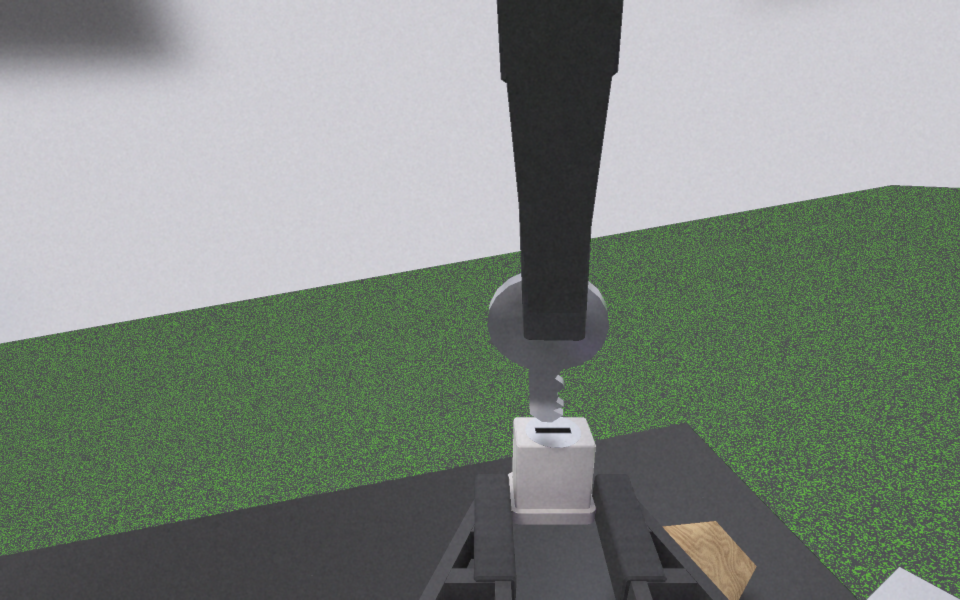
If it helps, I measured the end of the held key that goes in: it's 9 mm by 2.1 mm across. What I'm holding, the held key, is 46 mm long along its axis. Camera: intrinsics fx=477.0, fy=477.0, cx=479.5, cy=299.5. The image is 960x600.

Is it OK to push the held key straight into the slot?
Not yet. Tilt the held key's tail end 16 degrees away from the viewer, pivoting on its tip. Twist it 8 degrees anticlockwise, as seen from its tail end. Shift the held key 2 mm to the right. Then slide it straight in.

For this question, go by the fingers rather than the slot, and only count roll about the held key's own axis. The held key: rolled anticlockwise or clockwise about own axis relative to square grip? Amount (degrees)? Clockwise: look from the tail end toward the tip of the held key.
0 degrees

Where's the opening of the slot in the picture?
(553, 430)

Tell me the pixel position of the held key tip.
(547, 419)

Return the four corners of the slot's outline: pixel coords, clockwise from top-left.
(534, 427), (570, 427), (571, 433), (535, 433)

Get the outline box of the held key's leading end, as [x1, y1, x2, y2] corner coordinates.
[541, 415, 552, 422]

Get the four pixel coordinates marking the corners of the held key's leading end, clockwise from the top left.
(542, 415), (552, 416), (552, 422), (541, 422)

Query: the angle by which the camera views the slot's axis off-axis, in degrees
56 degrees

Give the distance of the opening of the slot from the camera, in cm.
13.5 cm

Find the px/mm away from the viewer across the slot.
2.1

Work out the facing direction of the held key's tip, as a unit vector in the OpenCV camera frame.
[0.08, 0.82, 0.57]

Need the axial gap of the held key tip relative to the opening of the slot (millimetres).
4 mm

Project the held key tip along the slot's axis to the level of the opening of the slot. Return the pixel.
(546, 430)

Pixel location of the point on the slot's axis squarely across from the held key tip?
(553, 419)
